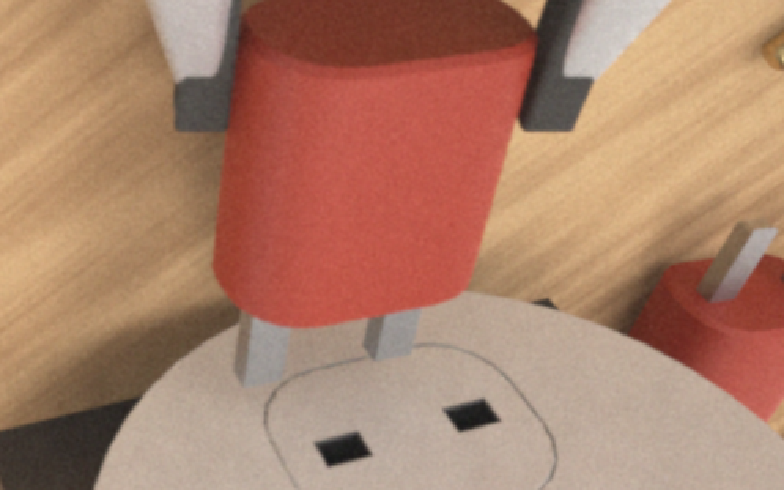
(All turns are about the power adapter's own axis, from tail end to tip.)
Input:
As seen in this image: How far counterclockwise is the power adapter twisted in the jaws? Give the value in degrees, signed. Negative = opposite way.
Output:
18
